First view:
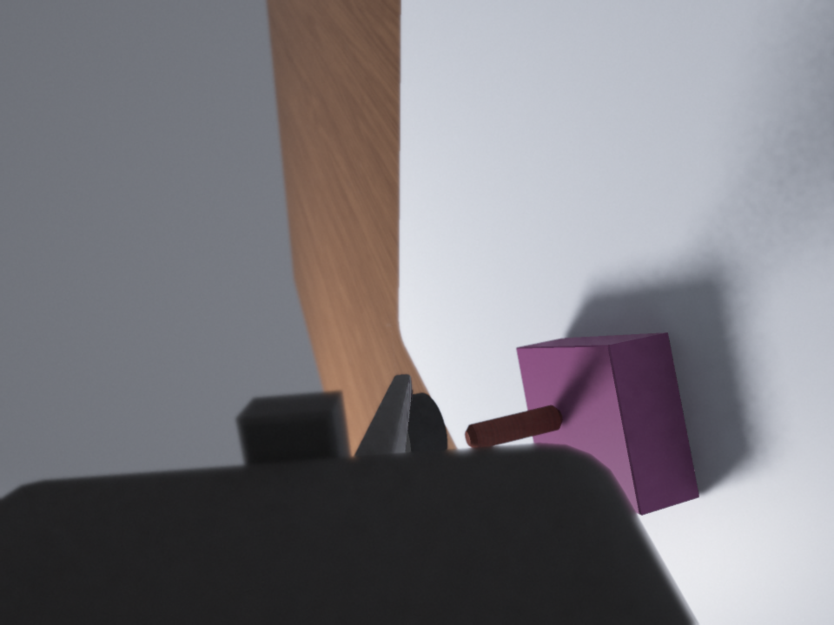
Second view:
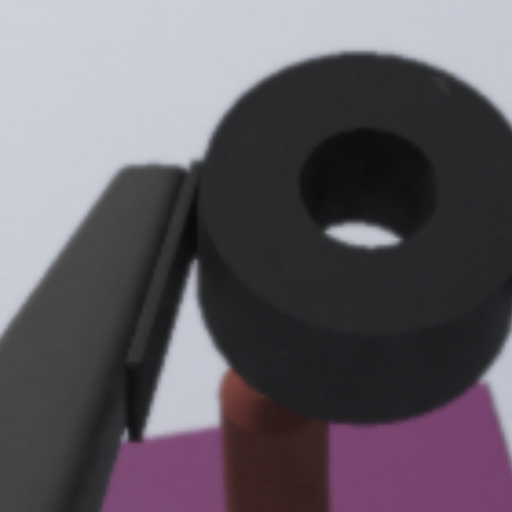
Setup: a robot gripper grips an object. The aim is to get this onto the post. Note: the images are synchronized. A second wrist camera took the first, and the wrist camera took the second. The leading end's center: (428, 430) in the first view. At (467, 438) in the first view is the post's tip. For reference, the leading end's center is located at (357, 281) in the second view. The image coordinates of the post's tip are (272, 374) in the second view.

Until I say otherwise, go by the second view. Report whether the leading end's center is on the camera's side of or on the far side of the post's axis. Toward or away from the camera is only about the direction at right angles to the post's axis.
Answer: Camera's side

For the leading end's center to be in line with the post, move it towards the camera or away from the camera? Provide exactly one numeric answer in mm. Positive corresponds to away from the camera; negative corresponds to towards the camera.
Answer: 2.6

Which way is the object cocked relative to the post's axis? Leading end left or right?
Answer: Left
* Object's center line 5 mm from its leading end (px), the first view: (412, 434)
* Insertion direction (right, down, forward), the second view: [0.00, 0.83, 0.55]
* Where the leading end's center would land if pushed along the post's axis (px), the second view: (358, 401)
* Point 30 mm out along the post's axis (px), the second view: (259, 50)
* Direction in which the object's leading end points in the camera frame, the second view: [-0.08, 0.72, 0.69]
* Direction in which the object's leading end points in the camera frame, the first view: [0.89, -0.11, 0.45]
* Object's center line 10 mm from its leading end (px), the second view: (368, 193)
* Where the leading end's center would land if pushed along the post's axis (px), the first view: (468, 421)

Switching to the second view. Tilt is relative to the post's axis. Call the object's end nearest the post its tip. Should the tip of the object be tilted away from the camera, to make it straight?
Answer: No

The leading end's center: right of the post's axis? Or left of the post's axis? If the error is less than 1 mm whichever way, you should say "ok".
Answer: Right

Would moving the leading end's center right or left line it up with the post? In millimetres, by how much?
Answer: 5.9 mm left
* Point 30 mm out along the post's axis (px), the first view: (365, 463)

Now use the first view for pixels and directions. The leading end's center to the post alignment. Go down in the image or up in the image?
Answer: Down

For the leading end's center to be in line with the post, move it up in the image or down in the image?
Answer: Down
